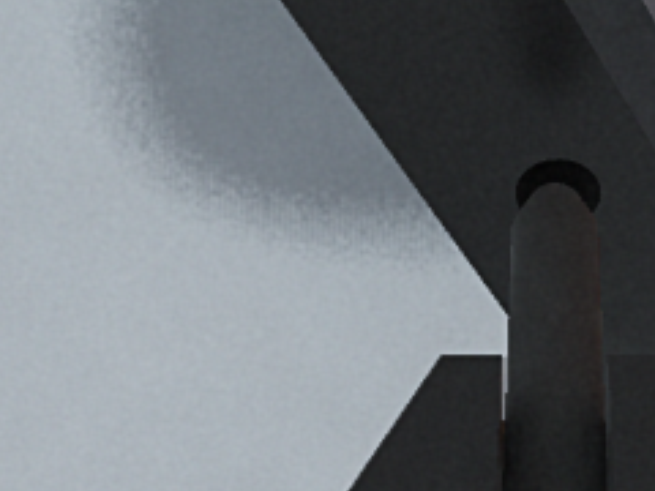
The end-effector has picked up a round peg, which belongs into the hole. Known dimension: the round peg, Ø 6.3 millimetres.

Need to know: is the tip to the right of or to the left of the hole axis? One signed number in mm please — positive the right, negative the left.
-0.2

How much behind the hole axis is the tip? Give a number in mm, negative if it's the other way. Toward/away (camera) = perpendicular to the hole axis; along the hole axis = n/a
-5.4

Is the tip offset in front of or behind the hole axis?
In front

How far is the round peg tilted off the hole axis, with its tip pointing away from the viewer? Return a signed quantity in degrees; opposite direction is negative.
5.8

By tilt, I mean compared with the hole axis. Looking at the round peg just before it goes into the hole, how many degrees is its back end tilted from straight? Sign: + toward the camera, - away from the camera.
+5.8°

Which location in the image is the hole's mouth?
(558, 193)

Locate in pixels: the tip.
(554, 205)

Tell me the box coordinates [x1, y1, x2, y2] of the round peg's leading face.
[529, 183, 580, 226]

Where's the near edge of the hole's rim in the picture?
(558, 158)

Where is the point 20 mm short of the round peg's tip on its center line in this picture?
(554, 367)

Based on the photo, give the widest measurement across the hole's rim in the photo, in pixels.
86

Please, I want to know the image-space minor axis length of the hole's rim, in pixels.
68

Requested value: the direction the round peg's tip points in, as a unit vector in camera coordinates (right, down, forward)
[0.00, -0.53, 0.85]

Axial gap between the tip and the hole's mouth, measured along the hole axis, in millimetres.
8.5 mm

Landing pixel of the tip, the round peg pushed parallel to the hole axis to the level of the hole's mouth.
(555, 138)
